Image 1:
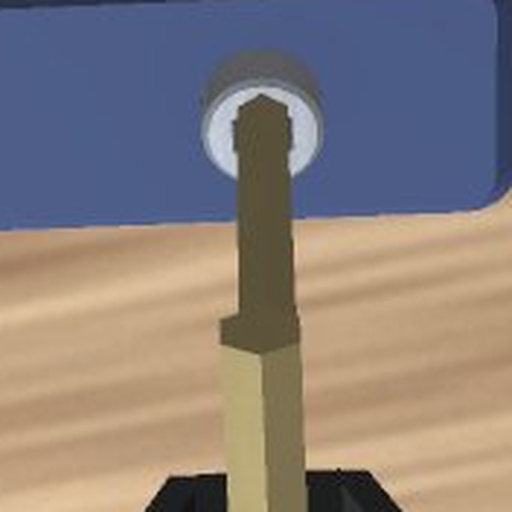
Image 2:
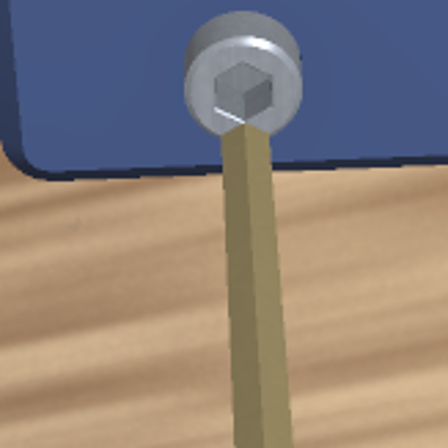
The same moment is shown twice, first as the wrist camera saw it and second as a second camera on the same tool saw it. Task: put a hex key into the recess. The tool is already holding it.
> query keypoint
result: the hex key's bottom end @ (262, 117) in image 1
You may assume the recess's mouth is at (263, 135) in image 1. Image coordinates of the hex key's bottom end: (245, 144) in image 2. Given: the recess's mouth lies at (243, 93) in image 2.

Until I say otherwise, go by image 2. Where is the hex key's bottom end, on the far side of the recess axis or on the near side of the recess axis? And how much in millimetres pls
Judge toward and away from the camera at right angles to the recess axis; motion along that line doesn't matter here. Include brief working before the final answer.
Image 2: tip at (245, 144), recess at (243, 93)
Image 1: tip at (262, 117), recess at (263, 135)
Let g be the gap along the axis, d the offset away from image 2's camera, and s the offset to the right in image 2
s ≈ 0.0 mm
In image 2 it looks 3.3 mm out along the axis: 0.45 g + 0.89 d = 3.3
In image 1 it looks -1.1 mm out along the axis: 0.5 g - 0.87 d - 0.01 s = -1.1
Solving: g = 2.3 mm, d = 2.6 mm
Answer: far side, 2.6 mm
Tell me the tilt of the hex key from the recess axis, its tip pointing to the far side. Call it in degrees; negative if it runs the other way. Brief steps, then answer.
If it were straight, the hex key would be seen about 28° from end-on
It's seen about 30° from end-on
Its rear end leans 30 - 28 = 2° to the far side, so its tip points to the near side
Answer: -2
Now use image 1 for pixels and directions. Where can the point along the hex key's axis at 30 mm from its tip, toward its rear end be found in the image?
(269, 388)
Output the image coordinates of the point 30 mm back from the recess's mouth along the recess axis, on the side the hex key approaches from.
(277, 421)
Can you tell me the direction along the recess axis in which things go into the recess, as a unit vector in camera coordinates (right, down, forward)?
[0.02, -0.45, 0.89]
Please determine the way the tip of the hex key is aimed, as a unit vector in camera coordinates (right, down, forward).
[0.03, -0.42, 0.91]
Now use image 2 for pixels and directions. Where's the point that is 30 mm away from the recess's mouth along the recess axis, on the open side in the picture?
(252, 343)
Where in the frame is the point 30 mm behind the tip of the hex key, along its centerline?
(262, 425)
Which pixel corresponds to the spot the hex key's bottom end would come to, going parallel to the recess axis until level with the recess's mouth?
(244, 128)
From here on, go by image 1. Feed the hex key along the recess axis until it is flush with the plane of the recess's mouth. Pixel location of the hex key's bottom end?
(261, 99)
